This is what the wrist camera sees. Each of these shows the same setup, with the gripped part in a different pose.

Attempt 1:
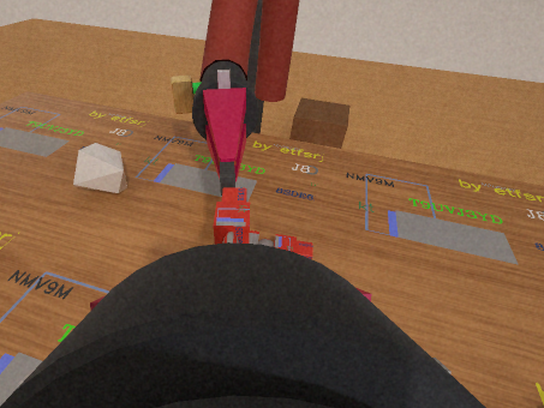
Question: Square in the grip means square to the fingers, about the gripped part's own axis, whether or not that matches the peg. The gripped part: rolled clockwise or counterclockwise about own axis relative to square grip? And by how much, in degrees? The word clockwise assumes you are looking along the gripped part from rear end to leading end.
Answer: 0°
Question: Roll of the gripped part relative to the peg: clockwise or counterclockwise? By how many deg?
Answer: Clockwise, 1°
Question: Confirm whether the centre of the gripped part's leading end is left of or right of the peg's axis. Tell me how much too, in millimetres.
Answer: Right, 4.4 mm
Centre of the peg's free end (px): (227, 186)
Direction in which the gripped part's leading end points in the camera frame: [0.08, -0.67, 0.74]

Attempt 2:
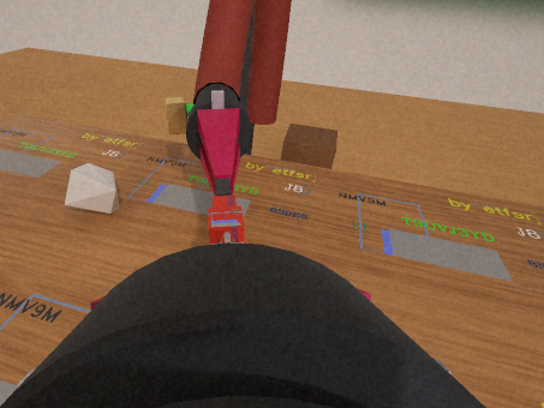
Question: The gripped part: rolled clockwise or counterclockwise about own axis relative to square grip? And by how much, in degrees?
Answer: 0°
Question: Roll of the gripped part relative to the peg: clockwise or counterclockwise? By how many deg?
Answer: 0°
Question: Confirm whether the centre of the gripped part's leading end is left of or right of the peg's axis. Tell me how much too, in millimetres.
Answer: Right, 0.1 mm
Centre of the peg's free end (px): (223, 202)
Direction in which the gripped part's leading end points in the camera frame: [-0.04, -0.56, 0.83]
